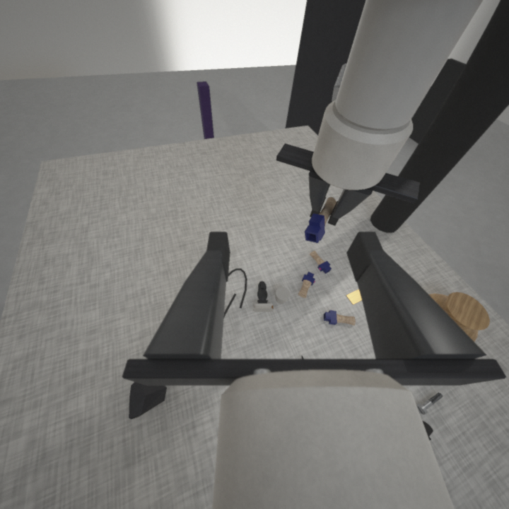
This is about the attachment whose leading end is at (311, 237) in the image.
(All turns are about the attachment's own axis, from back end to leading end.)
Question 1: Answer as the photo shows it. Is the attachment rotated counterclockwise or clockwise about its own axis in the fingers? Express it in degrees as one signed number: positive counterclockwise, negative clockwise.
19

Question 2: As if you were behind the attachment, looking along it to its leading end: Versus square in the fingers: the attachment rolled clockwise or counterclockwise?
Clockwise

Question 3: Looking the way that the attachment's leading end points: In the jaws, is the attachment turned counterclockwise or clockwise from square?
Clockwise

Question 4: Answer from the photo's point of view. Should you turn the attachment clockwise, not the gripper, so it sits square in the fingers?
Yes
